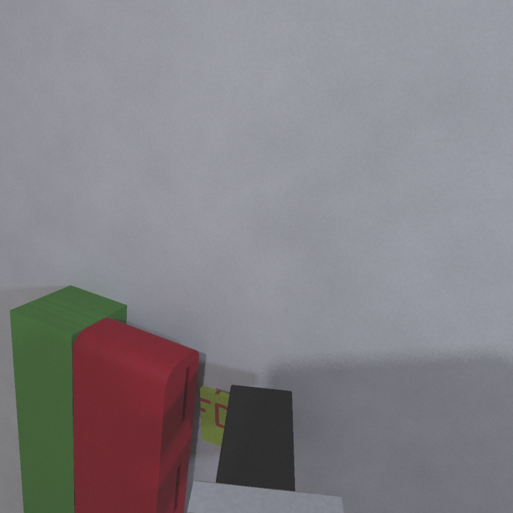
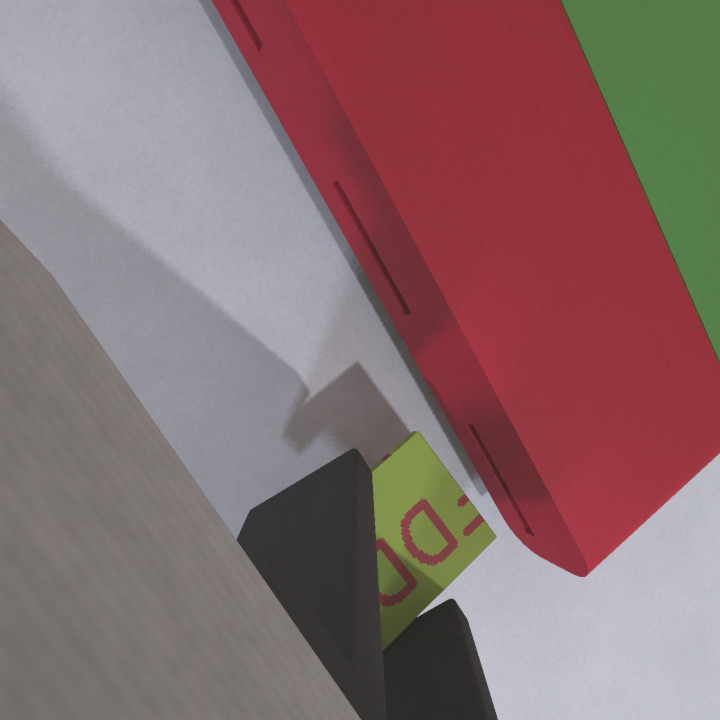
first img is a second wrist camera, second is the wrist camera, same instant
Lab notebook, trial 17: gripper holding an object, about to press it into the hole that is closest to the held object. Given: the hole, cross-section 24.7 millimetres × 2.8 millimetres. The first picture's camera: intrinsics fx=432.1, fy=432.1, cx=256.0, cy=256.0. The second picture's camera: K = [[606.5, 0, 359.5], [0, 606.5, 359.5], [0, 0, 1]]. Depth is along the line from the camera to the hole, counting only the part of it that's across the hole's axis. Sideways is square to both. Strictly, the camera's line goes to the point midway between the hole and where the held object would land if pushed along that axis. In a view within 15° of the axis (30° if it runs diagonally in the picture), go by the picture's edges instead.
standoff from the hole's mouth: 7.6 mm
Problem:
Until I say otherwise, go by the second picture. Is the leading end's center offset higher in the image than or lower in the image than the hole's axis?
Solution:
higher
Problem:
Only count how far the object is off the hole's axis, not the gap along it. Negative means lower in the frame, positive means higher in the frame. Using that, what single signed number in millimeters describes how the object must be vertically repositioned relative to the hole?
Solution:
-4.3 mm
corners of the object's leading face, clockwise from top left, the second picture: (414,430), (418,430), (497,536), (491,534)
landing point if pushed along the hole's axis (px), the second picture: (488,458)
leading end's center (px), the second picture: (456,483)
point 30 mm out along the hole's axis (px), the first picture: (258,424)
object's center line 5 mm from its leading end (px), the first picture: (213,416)
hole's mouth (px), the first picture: (185,394)
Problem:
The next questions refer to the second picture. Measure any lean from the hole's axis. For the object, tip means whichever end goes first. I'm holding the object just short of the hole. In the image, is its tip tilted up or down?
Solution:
Up
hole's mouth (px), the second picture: (500,480)
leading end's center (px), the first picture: (202,412)
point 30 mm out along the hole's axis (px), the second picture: (368,587)
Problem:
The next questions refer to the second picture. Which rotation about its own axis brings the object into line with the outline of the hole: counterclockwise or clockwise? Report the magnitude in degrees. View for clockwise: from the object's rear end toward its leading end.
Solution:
clockwise, 5°
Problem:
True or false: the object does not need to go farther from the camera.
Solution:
False
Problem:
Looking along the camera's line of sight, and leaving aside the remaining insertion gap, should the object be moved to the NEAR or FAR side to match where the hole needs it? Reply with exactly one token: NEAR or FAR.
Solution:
FAR
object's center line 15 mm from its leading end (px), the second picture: (392,543)
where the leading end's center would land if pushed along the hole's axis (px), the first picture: (184,405)
